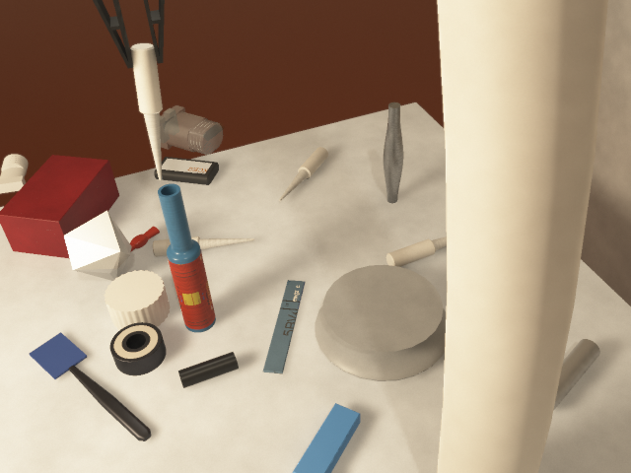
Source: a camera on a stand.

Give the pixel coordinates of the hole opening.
(169, 190)
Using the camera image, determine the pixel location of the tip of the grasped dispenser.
(160, 179)
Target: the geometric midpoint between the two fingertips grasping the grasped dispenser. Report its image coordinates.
(145, 61)
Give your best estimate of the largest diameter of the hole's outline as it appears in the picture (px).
17
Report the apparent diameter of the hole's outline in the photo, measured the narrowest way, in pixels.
9
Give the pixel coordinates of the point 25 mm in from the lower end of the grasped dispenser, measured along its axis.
(156, 147)
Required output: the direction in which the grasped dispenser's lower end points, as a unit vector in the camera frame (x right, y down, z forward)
[0.00, 0.85, 0.52]
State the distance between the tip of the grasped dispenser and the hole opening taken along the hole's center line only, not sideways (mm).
9.8
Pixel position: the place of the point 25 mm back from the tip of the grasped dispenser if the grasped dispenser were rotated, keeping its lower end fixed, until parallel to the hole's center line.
(153, 149)
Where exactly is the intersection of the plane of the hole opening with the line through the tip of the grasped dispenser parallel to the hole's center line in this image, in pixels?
(163, 190)
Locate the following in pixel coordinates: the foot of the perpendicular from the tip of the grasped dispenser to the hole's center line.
(166, 179)
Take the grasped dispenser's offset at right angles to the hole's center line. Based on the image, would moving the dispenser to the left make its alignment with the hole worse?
Yes
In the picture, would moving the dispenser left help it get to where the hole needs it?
No
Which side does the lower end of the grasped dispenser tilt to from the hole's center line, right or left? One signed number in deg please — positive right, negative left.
-5
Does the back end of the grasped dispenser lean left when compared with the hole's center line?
no
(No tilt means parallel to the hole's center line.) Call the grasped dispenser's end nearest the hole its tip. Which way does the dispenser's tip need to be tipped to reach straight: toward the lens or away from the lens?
Away from the lens, by 8°.
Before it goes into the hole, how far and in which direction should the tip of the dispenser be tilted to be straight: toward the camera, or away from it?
8° away from the camera
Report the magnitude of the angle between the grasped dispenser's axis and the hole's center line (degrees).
9
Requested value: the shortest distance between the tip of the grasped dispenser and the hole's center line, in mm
4.2
